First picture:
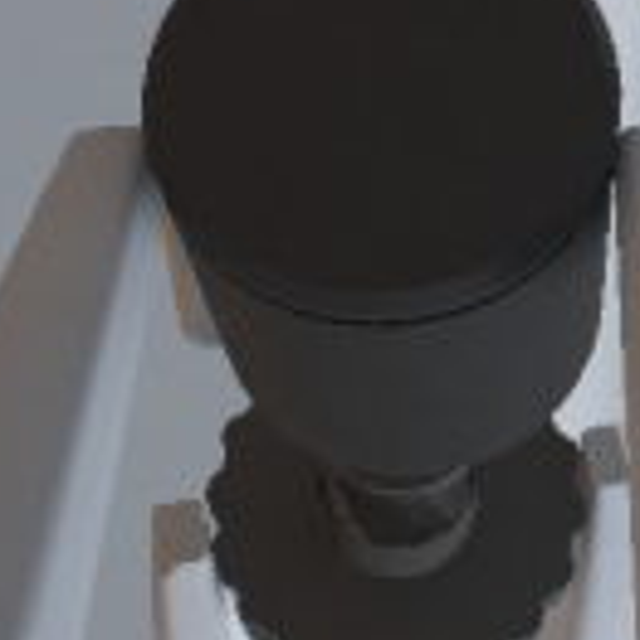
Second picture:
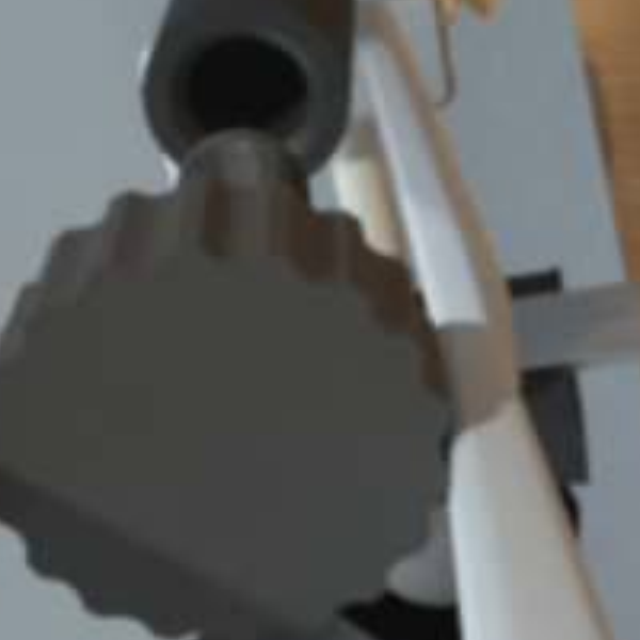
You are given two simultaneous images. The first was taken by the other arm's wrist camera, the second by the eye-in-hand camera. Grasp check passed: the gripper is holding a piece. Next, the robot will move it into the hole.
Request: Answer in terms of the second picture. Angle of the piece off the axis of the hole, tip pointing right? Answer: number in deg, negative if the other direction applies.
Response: -2
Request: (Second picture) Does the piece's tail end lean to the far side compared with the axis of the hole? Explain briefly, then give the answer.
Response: If it were straight, the piece would be seen about 29° from end-on
It's seen about 23° from end-on
Its tail end leans 29 - 23 = 6° to the near side, so its tip points to the far side
Final answer: no
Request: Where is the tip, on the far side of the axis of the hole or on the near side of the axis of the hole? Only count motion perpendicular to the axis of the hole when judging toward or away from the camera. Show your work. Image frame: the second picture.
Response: Tip at (244, 192), hole at (246, 101)
Gap along the axis ≈ 25.5 mm
Pushed straight in, it lands at (261, 98)
Its miss has a component of 6.1 px to the near side
Scale that way ≈ 7.14 px/mm
Offset = 6.1 / 7.14 = 0.9 mm
Final answer: near side
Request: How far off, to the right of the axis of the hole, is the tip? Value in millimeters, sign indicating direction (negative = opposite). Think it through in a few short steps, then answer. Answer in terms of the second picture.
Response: Tip at (244, 192), hole at (246, 101)
Gap along the axis ≈ 25.5 mm
Pushed straight in, it lands at (261, 98)
Its miss has a component of 14.6 px right
Scale that way ≈ 7.76 px/mm
Offset = 14.6 / 7.76 = 1.9 mm
Final answer: +1.9
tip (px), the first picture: (401, 403)
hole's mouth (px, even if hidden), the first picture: (410, 292)
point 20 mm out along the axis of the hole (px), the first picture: (423, 382)
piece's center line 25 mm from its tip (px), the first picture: (398, 468)
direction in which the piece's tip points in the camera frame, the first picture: [0.07, -0.30, -0.95]
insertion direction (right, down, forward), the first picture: [0.00, -0.37, -0.93]
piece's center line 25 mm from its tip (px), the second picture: (233, 293)
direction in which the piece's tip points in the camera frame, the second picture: [-0.01, -0.52, 0.86]
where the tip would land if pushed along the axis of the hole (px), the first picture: (381, 291)
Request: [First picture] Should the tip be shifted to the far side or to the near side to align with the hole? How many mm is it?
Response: 0.4 mm to the near side
